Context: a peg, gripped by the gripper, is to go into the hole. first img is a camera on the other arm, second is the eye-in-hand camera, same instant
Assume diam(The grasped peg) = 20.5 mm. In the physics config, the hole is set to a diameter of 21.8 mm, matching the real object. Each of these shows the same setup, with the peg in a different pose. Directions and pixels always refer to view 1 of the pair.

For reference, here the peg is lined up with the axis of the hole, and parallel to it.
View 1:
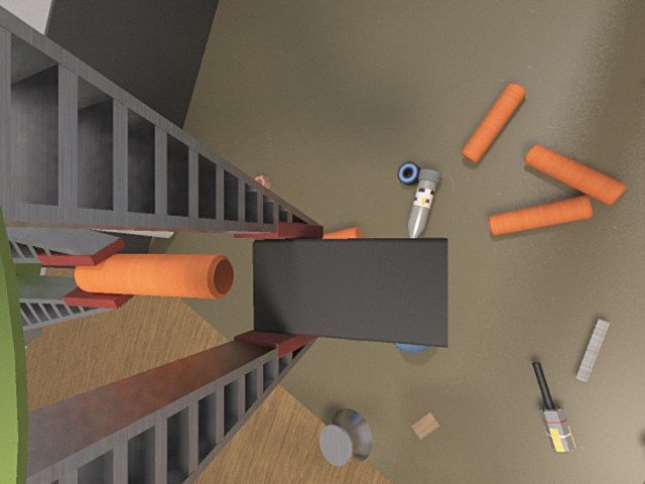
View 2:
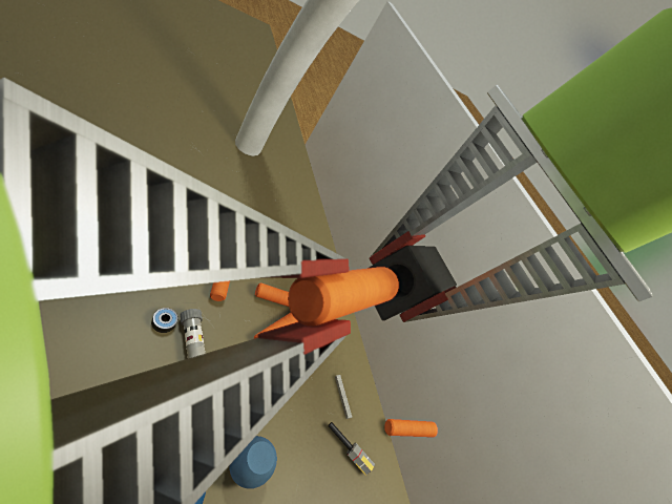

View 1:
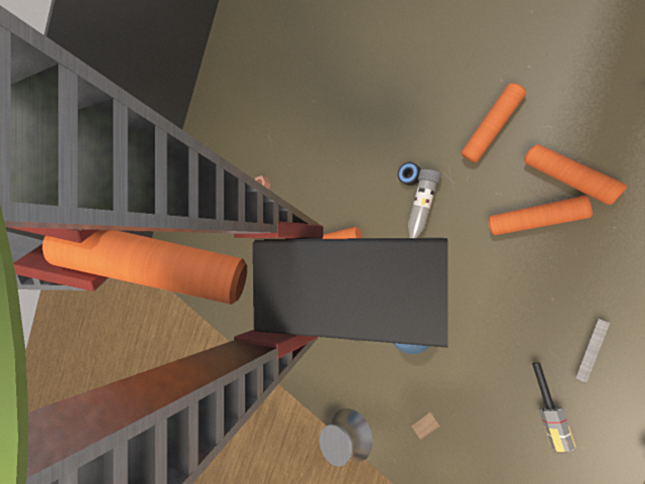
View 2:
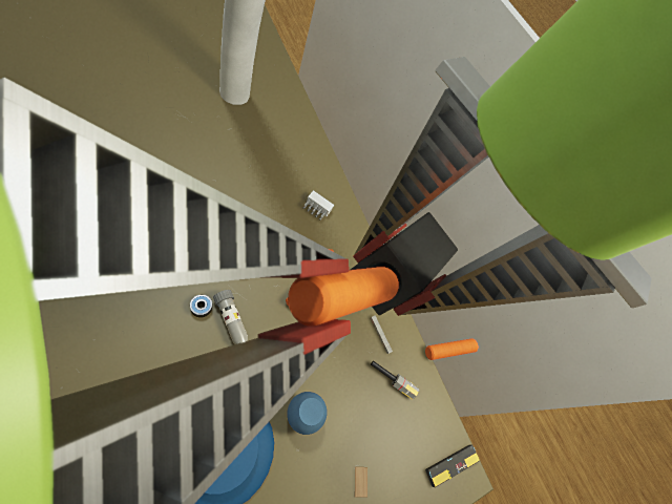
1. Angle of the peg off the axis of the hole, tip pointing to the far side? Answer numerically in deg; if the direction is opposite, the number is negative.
18
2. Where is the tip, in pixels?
(241,282)
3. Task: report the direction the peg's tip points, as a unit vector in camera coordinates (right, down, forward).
[0.98, 0.22, -0.01]

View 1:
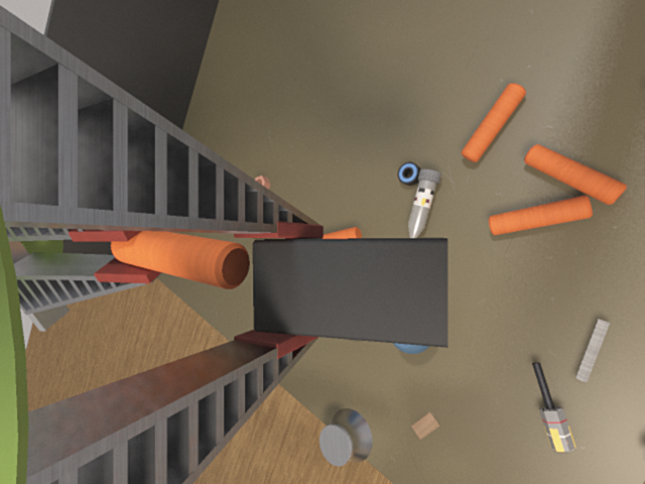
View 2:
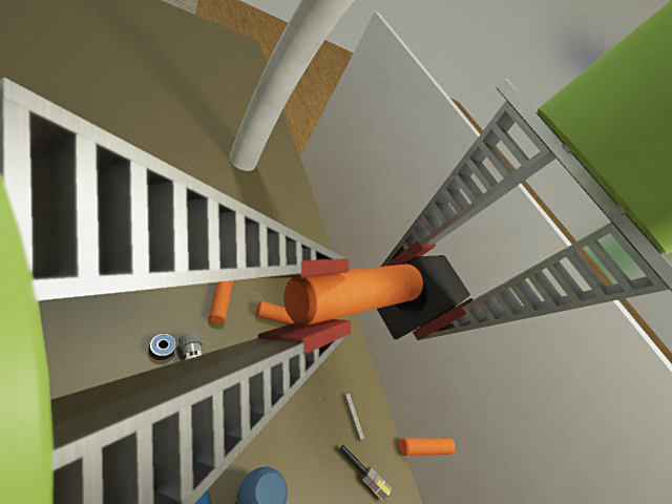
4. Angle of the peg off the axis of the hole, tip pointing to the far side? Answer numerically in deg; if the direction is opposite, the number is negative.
-13
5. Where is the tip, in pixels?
(236,266)
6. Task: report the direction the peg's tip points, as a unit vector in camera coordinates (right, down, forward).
[0.85, 0.12, -0.51]

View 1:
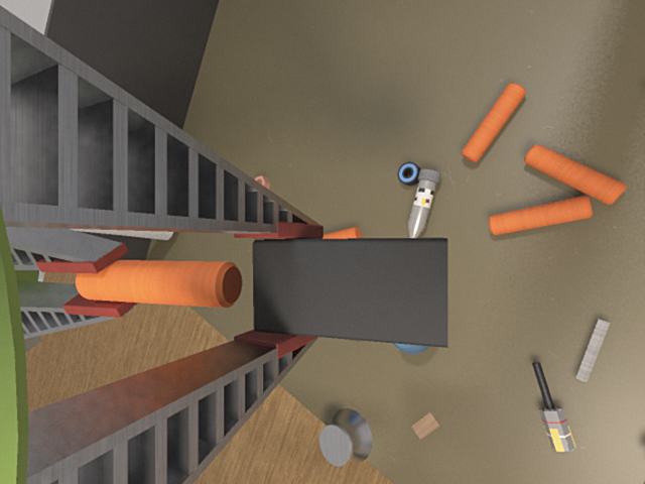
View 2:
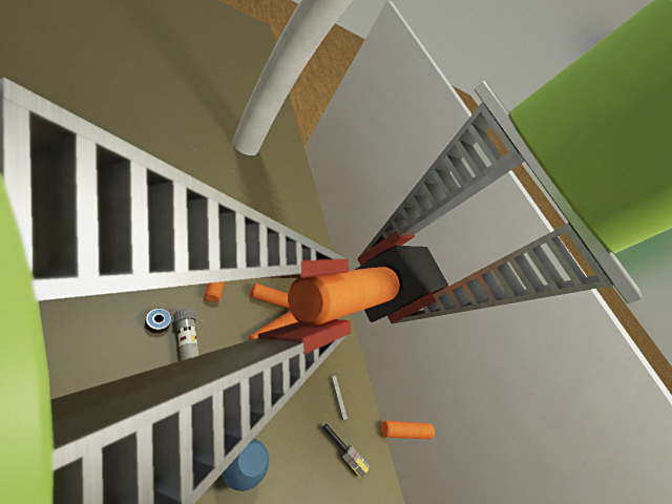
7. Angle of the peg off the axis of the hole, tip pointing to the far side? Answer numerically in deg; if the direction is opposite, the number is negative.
0
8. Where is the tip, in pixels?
(232,284)
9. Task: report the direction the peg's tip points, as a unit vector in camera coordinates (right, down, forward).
[0.96, 0.00, -0.30]
